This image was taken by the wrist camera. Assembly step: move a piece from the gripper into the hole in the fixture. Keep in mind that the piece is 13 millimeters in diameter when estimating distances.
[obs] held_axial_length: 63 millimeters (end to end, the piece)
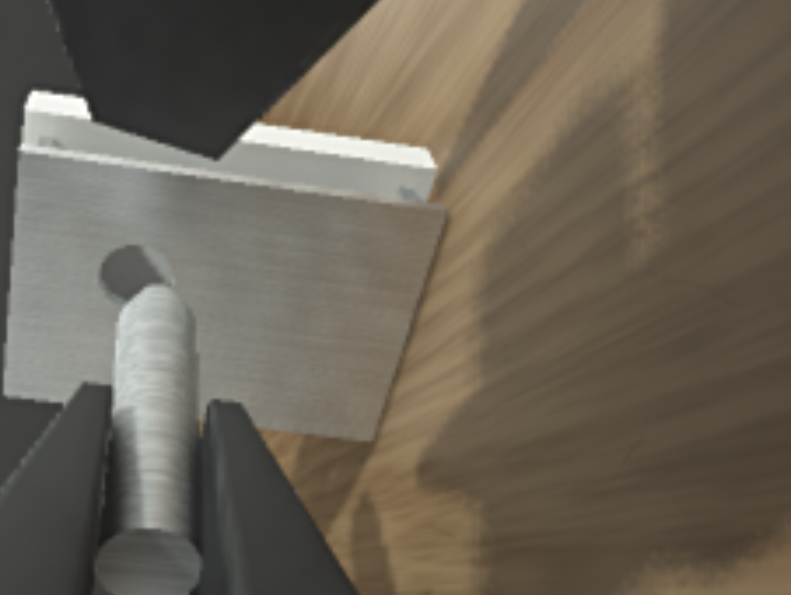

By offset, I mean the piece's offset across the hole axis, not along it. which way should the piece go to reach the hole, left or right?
left

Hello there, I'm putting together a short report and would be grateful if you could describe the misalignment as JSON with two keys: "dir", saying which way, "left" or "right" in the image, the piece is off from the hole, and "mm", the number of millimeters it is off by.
{"dir": "right", "mm": 4}

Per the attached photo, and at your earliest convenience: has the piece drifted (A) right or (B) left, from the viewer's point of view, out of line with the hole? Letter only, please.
A

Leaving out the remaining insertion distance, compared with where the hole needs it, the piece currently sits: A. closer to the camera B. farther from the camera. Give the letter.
A

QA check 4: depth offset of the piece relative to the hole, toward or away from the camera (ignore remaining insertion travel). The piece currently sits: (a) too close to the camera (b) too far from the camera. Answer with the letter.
a

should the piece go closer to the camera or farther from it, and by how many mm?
farther from the camera, 6 mm
